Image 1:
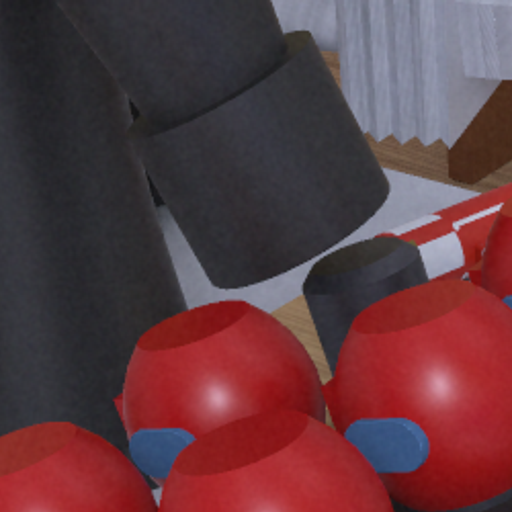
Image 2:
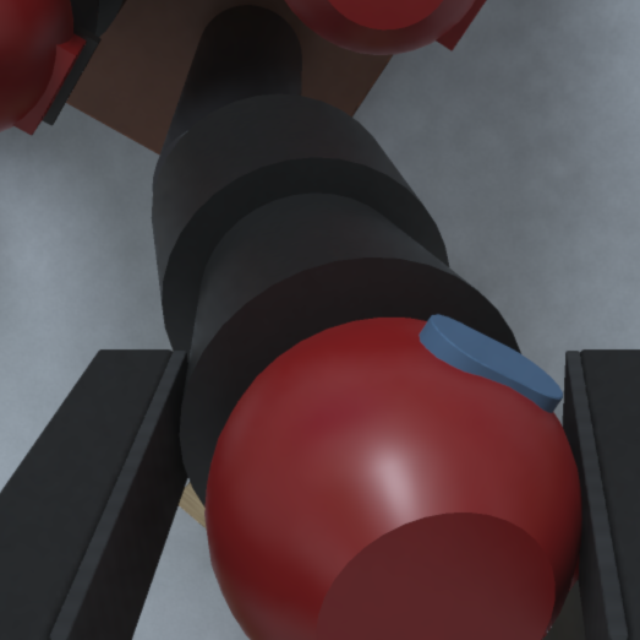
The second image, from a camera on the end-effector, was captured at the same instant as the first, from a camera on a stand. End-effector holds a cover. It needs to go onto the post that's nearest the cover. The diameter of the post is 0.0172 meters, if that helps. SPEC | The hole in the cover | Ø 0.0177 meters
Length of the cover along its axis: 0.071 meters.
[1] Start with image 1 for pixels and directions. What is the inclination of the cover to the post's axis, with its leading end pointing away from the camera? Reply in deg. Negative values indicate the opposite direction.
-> 1
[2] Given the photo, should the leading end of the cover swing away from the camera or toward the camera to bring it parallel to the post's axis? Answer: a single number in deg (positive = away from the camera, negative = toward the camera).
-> -1
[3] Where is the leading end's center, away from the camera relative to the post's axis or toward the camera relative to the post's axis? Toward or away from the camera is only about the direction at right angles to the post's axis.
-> away
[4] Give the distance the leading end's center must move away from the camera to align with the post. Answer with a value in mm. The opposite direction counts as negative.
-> -1
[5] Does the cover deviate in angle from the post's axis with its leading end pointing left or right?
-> right
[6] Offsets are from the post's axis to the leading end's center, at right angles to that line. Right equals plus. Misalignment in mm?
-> -6 mm
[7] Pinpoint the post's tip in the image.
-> (355, 255)
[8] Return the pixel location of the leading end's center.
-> (300, 234)
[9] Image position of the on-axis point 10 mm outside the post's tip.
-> (333, 187)
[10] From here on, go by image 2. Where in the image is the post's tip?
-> (225, 198)
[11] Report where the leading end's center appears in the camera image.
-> (277, 213)
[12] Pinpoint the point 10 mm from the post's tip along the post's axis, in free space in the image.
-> (218, 231)
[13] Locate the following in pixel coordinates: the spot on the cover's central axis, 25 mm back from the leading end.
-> (314, 303)
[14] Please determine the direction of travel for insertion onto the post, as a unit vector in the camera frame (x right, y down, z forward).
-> [-0.12, -0.44, 0.89]
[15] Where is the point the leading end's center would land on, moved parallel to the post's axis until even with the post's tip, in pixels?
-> (279, 196)
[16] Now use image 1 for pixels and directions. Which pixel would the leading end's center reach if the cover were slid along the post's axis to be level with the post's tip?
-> (312, 268)
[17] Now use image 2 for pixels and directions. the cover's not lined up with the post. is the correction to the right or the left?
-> to the left
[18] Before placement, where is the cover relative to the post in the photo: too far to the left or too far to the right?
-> It's too far to the right.
